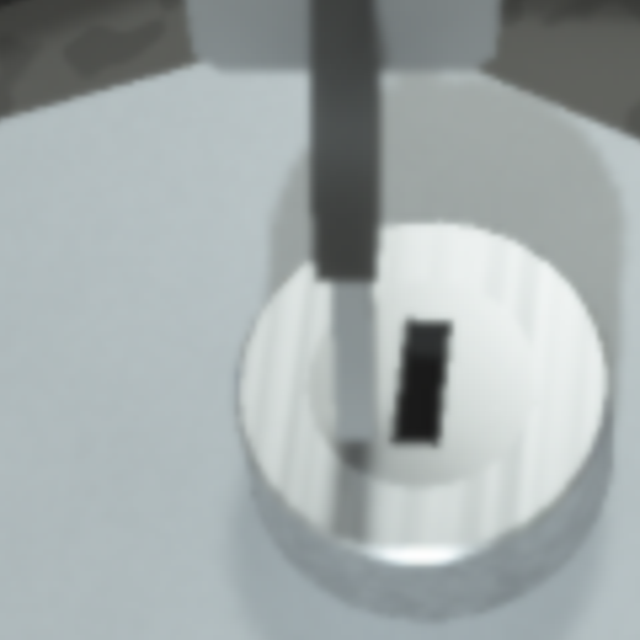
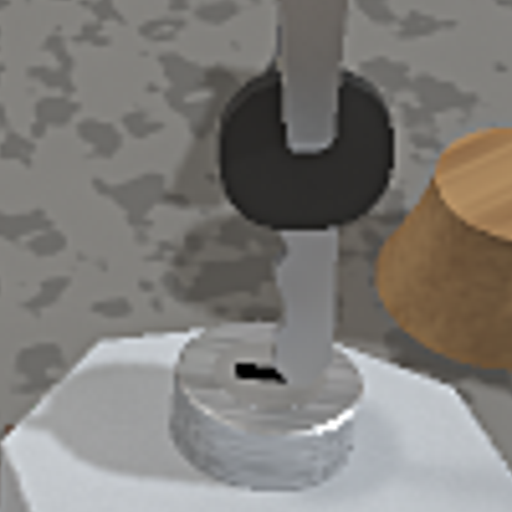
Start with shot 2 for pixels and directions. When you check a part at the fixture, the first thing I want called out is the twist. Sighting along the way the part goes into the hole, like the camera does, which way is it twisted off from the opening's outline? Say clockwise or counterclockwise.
counterclockwise
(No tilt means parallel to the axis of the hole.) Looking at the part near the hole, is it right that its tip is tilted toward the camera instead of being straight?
Yes
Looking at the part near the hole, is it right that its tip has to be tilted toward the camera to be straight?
No
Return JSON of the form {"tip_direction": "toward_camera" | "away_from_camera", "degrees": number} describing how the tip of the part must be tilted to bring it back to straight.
{"tip_direction": "away_from_camera", "degrees": 2}
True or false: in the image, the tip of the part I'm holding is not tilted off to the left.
True
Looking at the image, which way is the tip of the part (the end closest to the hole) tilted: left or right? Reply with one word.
right
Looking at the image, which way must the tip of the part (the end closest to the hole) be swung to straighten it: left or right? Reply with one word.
left
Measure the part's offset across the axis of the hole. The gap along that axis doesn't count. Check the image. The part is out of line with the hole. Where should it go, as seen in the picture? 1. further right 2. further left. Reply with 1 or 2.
2
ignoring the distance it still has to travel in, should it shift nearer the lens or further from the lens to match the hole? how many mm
further from the lens, 3.1 mm
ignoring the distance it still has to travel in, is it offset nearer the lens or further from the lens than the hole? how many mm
nearer the lens, 3.1 mm
